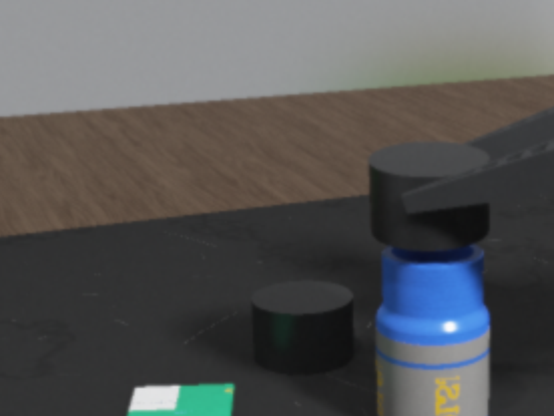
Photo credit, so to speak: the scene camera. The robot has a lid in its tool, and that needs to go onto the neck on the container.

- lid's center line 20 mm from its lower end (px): (429, 170)
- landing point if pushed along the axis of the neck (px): (430, 252)
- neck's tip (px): (432, 250)
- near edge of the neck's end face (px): (433, 265)
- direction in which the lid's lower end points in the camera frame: [0.00, 0.91, 0.41]
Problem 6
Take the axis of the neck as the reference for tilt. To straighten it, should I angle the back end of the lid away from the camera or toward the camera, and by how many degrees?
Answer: Away from the camera, 4 degrees
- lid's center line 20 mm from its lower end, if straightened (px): (430, 169)
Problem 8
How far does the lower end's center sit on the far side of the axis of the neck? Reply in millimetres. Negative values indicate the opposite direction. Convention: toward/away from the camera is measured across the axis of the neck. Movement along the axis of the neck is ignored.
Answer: -2
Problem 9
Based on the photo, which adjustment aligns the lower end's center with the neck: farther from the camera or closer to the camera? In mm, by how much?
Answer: farther, 2 mm
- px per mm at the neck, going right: 3.1
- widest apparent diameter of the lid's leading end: 118 px
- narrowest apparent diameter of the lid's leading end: 41 px
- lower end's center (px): (430, 230)
